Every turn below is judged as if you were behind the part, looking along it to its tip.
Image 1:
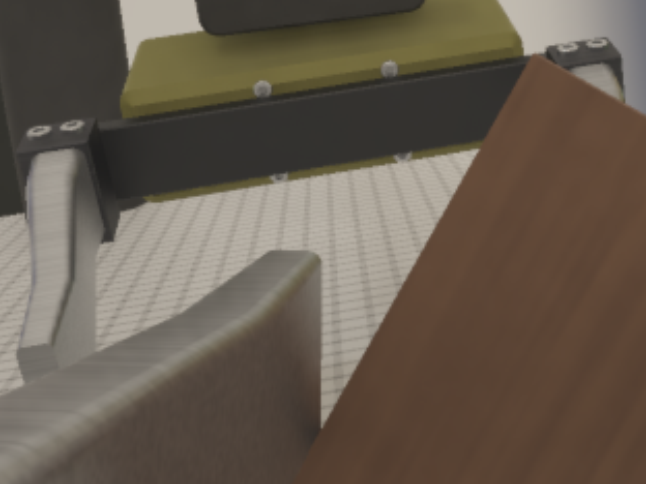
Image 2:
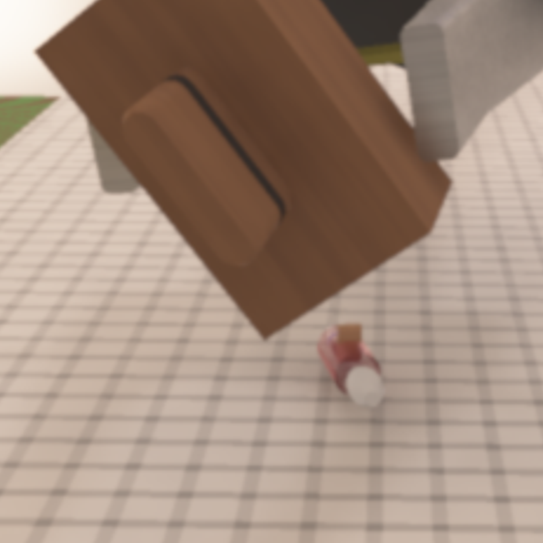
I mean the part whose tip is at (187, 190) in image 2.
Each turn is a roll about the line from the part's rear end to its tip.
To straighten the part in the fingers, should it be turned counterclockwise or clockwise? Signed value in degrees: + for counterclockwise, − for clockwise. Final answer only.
28
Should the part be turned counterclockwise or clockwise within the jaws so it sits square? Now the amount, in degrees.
28° counterclockwise
